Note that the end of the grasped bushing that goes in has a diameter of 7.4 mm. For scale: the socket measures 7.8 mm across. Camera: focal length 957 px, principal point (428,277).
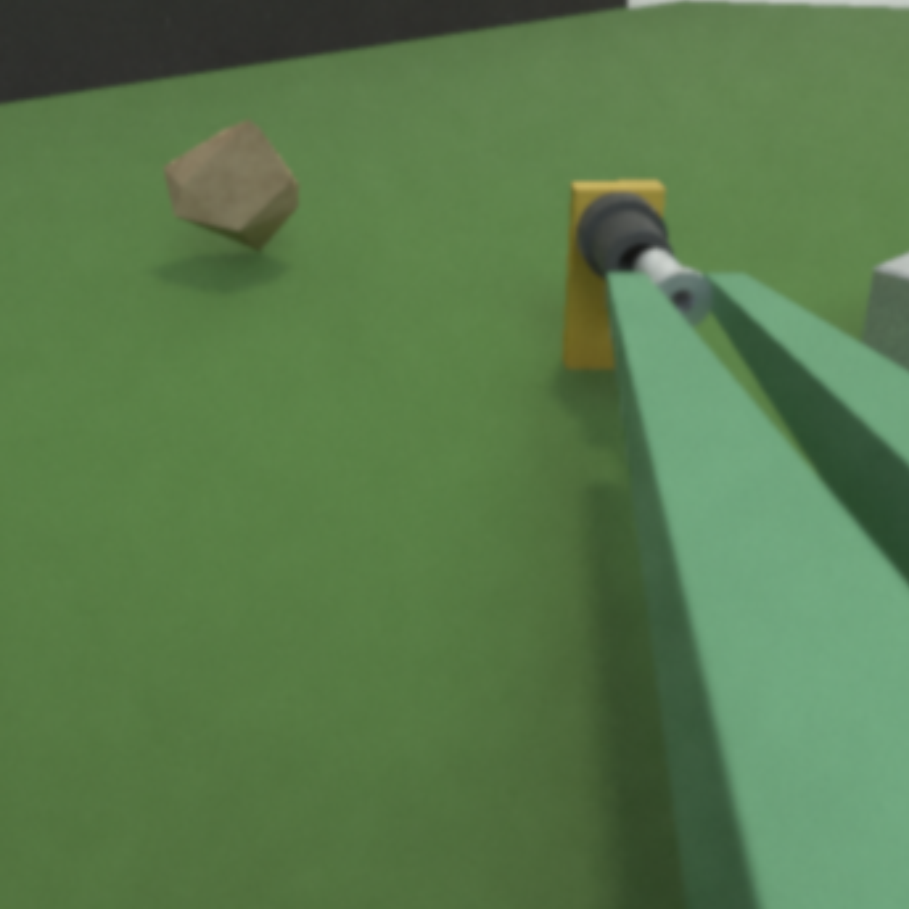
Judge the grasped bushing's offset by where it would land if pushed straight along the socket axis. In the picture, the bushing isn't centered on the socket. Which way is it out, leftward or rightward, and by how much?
Rightward, 2 mm
